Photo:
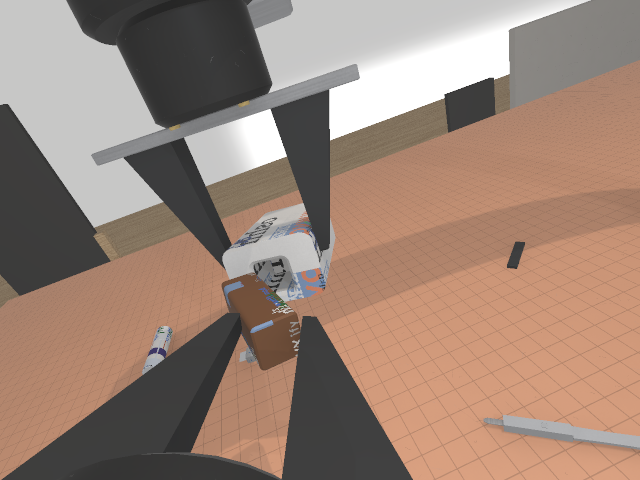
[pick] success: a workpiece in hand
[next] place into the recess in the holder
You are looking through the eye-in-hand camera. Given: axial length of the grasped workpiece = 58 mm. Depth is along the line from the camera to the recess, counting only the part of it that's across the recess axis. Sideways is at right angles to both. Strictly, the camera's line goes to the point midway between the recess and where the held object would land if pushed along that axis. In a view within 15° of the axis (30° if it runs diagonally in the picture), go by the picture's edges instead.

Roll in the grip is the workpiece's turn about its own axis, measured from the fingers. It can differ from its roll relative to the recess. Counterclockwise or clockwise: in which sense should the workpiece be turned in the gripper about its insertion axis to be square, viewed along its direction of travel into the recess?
Clockwise

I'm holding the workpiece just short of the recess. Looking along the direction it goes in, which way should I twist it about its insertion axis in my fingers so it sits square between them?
Clockwise

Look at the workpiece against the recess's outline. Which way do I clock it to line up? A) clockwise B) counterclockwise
B

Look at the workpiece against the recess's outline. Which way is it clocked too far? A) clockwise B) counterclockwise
A

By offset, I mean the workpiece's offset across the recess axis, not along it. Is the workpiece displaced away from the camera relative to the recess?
Yes

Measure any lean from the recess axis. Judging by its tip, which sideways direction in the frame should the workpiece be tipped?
Right

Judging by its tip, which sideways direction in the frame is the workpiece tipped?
Left

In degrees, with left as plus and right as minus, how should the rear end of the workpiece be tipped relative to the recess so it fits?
+23°

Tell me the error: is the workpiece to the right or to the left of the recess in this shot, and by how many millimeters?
To the left, 9.8 millimeters

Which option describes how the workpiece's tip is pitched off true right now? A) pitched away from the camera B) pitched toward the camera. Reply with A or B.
A

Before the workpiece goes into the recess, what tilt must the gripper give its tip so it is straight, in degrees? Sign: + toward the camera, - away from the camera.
+25°
